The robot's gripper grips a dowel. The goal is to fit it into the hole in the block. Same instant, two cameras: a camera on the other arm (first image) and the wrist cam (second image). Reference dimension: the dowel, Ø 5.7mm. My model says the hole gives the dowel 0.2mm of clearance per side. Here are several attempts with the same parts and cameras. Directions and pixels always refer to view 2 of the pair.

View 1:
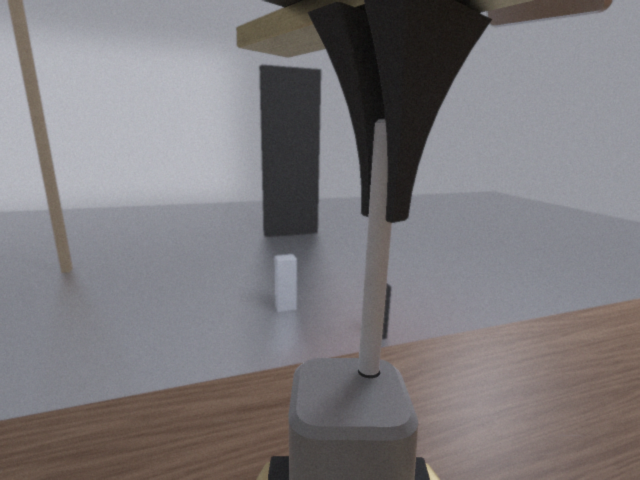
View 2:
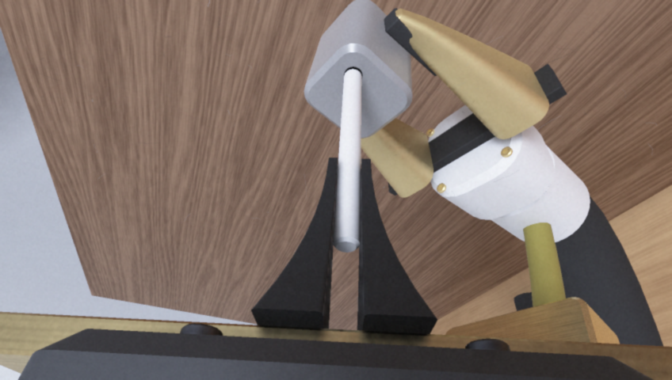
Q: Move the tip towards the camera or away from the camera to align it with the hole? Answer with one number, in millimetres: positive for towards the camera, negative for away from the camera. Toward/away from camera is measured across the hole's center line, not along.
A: +0.1
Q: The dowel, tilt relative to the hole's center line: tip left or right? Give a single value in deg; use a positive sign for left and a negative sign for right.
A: +4
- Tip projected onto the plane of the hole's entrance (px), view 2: [353, 75]

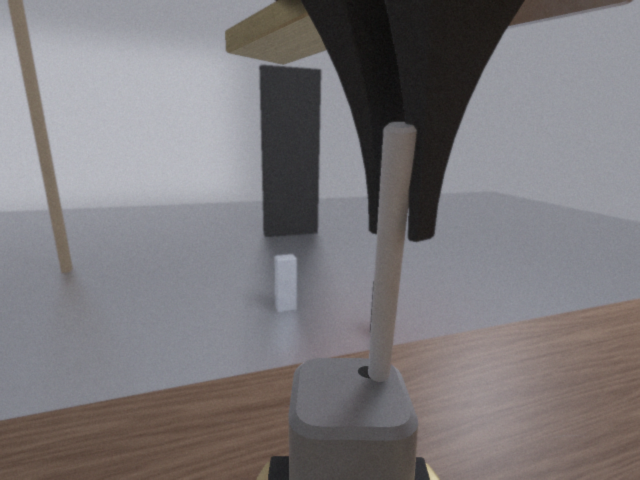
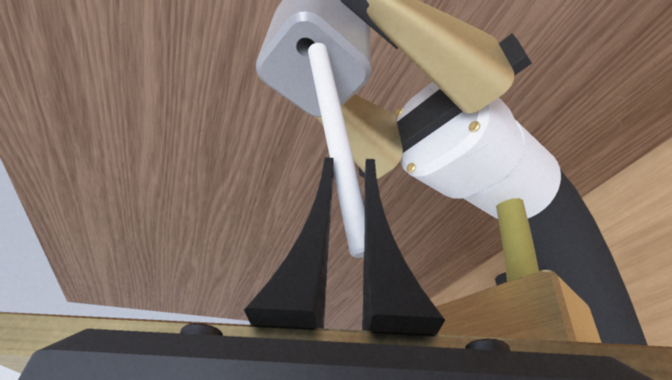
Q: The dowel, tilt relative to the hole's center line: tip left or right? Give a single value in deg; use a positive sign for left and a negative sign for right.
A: +16
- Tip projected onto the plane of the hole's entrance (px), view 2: [317, 47]
